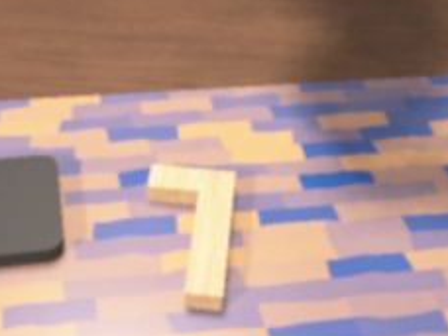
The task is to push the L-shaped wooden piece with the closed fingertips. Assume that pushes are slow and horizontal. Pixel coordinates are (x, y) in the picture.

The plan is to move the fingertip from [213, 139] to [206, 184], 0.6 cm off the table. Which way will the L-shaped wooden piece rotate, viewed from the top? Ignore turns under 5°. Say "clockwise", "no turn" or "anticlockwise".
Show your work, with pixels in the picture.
In the picture, it goes mostly down.
The center of mass is at [202, 222].
The push's line passes through the center of mass.
Pushing down, through the center of mass, slides it with almost no turn.
Answer: no turn
